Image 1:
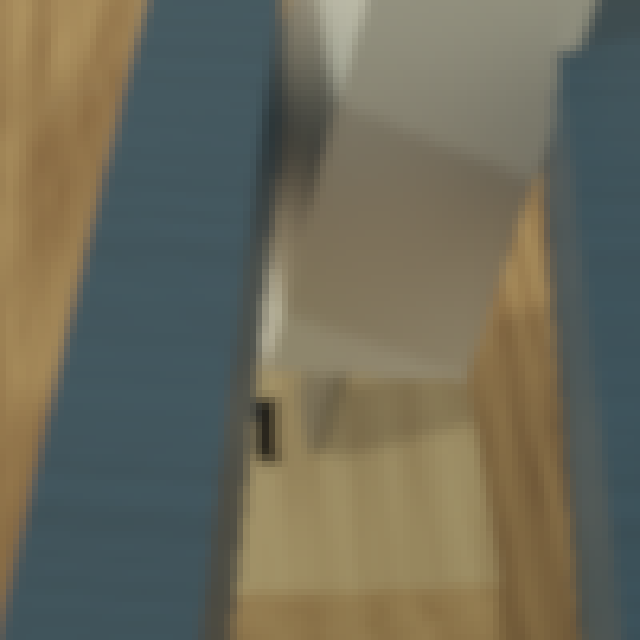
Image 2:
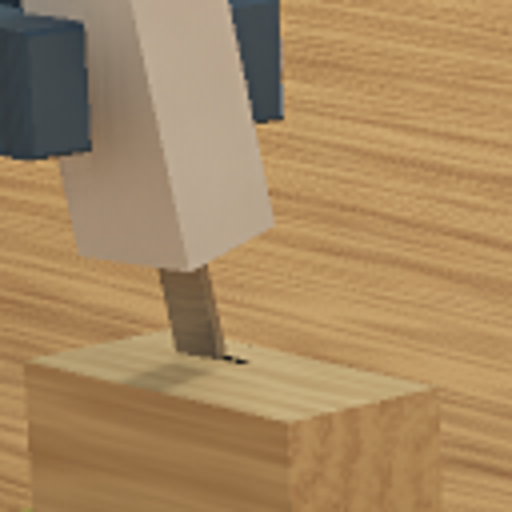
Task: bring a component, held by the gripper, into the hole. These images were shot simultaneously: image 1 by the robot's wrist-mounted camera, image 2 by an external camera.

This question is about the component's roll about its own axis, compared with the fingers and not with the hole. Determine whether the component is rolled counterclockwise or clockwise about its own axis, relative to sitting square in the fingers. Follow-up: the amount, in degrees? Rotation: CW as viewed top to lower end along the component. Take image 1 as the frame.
10.9° counterclockwise
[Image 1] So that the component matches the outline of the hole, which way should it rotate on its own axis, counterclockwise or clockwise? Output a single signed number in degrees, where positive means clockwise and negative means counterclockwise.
5.8
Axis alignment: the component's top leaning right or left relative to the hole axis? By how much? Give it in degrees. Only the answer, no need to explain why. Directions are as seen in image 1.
11.9° right
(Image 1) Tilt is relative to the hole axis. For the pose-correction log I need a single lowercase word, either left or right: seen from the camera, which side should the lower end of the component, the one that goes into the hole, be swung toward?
right
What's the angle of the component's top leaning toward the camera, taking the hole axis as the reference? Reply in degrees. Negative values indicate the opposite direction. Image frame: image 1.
-0.5
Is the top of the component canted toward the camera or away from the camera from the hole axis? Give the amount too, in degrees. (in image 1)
0.5° away
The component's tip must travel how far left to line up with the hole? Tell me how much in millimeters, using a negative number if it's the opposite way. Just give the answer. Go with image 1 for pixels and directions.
3.3
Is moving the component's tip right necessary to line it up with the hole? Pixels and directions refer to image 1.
No
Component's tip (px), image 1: (310, 422)
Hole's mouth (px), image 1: (267, 429)
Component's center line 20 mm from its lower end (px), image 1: (366, 230)
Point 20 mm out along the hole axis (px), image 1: (262, 237)
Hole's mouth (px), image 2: (225, 358)
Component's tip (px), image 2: (201, 354)
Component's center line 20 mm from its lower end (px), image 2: (166, 189)
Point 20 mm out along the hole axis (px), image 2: (217, 185)
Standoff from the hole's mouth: 1.0 mm
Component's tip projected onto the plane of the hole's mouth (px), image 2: (202, 362)
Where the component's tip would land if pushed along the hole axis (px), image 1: (310, 430)
